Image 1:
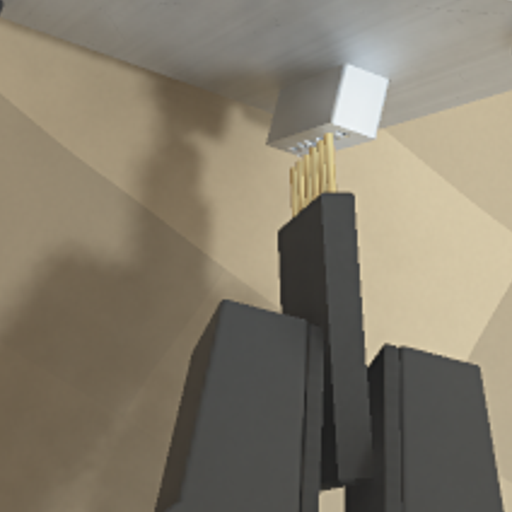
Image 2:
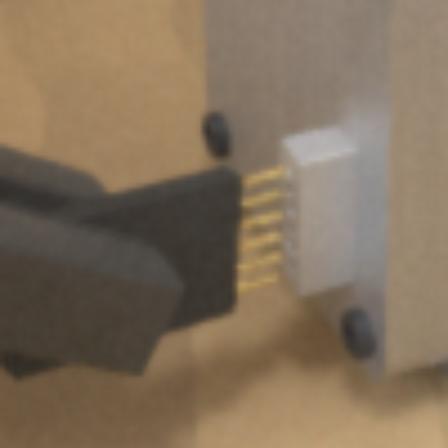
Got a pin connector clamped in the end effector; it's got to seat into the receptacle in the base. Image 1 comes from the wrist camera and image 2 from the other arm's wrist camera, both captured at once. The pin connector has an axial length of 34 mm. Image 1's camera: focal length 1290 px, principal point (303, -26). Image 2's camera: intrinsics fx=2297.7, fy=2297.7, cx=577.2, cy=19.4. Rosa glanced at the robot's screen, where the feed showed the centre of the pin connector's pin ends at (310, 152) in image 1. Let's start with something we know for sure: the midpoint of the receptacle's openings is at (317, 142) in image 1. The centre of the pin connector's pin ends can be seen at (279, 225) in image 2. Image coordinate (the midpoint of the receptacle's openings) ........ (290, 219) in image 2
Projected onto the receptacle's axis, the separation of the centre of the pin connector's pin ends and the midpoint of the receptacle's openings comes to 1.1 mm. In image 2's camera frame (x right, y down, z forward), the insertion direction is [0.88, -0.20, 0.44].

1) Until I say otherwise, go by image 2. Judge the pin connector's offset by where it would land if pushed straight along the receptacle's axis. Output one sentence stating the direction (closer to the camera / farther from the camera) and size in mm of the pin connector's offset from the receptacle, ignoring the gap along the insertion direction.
The pin connector is 1 mm farther from the camera.

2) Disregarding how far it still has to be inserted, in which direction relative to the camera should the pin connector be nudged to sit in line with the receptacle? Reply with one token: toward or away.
toward
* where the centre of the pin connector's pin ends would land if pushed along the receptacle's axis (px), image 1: (312, 142)
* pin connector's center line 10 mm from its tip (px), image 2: (205, 246)
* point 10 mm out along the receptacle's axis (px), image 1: (295, 231)
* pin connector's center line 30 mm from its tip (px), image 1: (327, 444)
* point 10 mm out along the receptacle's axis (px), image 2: (204, 241)
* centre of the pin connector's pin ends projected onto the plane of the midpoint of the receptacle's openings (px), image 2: (289, 222)

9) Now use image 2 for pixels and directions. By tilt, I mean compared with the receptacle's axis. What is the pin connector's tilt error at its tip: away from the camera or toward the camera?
The tip is off by 17.0° away from the camera.

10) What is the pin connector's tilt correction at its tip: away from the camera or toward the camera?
The tip needs 17.0° toward the camera.

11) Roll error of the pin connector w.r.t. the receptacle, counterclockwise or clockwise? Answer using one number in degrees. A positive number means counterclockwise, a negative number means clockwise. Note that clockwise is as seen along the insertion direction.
+7.5

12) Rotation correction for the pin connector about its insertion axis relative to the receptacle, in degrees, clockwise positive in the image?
+7.5

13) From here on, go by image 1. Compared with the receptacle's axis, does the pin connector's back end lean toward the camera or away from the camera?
toward

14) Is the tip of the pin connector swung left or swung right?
It's swung left.

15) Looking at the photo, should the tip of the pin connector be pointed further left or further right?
It should be pointed further right.
